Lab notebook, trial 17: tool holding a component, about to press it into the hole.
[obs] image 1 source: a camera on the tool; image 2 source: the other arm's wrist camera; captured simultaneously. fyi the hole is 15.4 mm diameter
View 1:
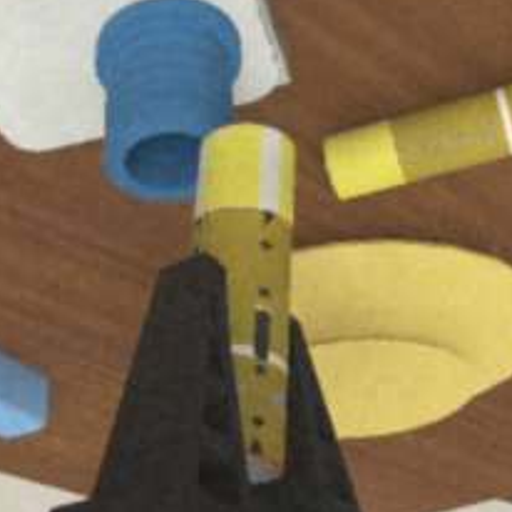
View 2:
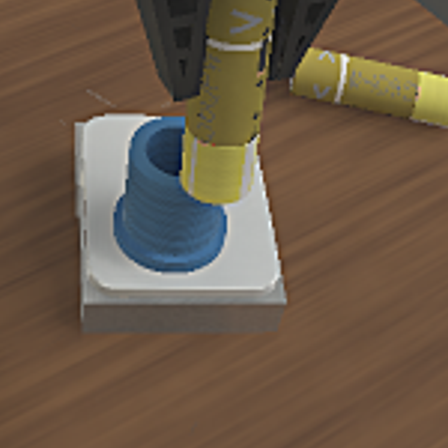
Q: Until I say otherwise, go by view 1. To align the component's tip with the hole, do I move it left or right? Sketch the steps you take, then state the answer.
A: Tip at (247, 149), hole at (170, 162)
Gap along the axis ≈ 5.1 mm
Pushed straight in, it lands at (245, 124)
Its miss has a component of 77.3 px right
Scale that way ≈ 6.25 px/mm
Offset = 77.3 / 6.25 = 12.4 mm
So: Left
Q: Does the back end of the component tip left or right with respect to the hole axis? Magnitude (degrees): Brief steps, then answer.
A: Tip at (247, 149)
30 mm back along its center line: (236, 327)
If it were straight, that would be at (261, 322)
The difference has a component of 25.0 px left
At about 7.36 px/mm, that's 25.0 / 7.36 = 3.4 mm
Its back end leans asin(3.4 / 30) = 7° that way, so its tip points right
So: 7° left
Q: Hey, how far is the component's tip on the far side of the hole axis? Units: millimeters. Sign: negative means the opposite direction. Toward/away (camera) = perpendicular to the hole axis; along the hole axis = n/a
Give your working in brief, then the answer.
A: View 1: tip at (247, 149), hole at (170, 162)
View 2: tip at (216, 182), hole at (181, 151)
Let g be the gap along the axis, d the offset away from view 1's camera, and s the offset to the right in view 1
s ≈ 12.4 mm
In view 1 it looks -1.5 mm out along the axis: 0.79 g + 0.61 d - 0.03 s = -1.5
In view 2 it looks 7.9 mm across the axis (right is positive): -1.0 d - 0.04 s = 7.9
Solving: g = 5.1 mm, d = -8.4 mm
So: -8.4
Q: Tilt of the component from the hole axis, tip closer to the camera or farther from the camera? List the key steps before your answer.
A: Tip at (247, 149)
30 mm back along its center line: (236, 327)
If it were straight, that would be at (261, 322)
The difference has a component of 5.9 px farther from the camera
At about 3.43 px/mm, that's 5.9 / 3.43 = 1.7 mm
Its back end leans asin(1.7 / 30) = 3° that way, so its tip points closer to the camera
So: Closer
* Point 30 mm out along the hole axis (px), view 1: (173, 321)
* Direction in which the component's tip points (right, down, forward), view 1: [0.15, -0.87, 0.47]
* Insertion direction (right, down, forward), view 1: [0.05, -0.84, 0.54]
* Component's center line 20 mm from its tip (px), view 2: (225, 101)
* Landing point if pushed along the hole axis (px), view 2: (212, 199)
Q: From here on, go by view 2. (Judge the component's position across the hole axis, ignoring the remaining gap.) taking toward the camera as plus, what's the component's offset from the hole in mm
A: +12.5 mm
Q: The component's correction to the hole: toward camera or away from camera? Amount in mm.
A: Away from camera, 12.5 mm.
